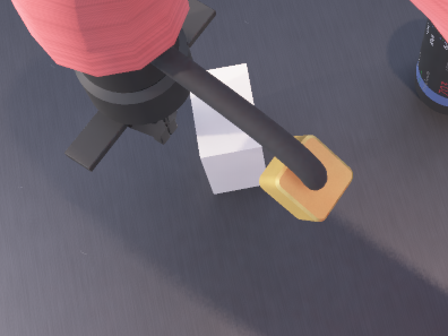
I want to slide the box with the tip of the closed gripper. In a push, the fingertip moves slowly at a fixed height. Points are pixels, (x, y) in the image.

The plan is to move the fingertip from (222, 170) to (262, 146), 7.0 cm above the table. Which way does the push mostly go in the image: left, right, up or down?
right

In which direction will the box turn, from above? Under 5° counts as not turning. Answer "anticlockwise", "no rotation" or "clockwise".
anticlockwise
